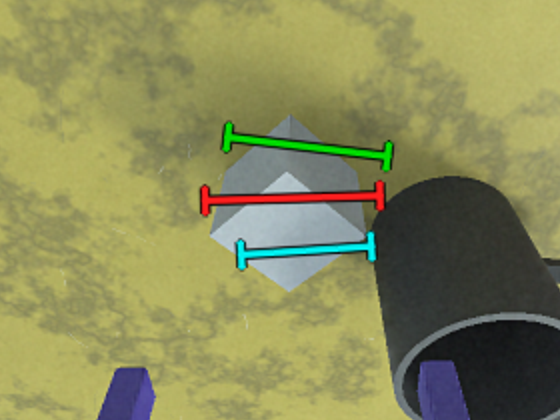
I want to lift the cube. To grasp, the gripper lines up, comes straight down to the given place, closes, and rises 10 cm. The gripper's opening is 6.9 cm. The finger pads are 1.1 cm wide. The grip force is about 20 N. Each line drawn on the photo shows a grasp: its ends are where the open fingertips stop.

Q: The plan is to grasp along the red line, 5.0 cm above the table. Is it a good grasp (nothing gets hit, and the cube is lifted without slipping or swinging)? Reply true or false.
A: false
